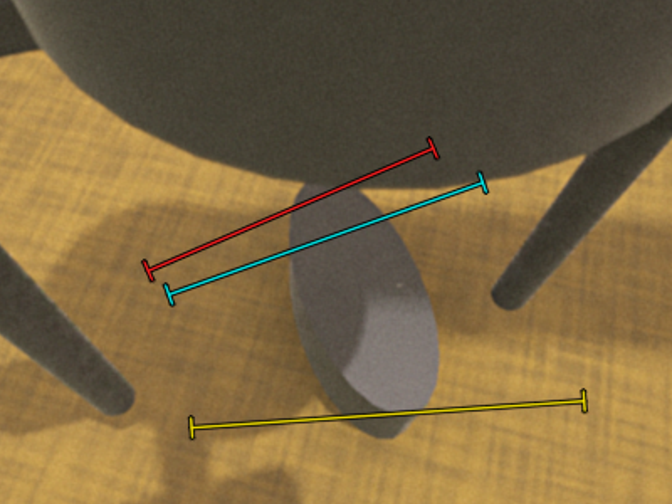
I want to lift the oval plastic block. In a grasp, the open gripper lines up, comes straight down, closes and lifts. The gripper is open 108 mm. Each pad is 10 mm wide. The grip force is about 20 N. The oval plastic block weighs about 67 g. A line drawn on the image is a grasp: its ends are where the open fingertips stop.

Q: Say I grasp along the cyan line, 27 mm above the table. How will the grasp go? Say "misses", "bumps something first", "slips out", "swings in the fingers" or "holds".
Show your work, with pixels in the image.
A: Open fingertips: (168, 294) and (482, 182)
Way in: clear.
The fingers overlap it by 6 mm from their tips.
Width at the pads: 30 mm
Once gripped, the pads press on it about 15° from head-on.
Weight: about 67 g
Center of mass: (355, 307), 21 mm horizontally from the middle of where it's gripped
The pads can hold that.
Answer: holds
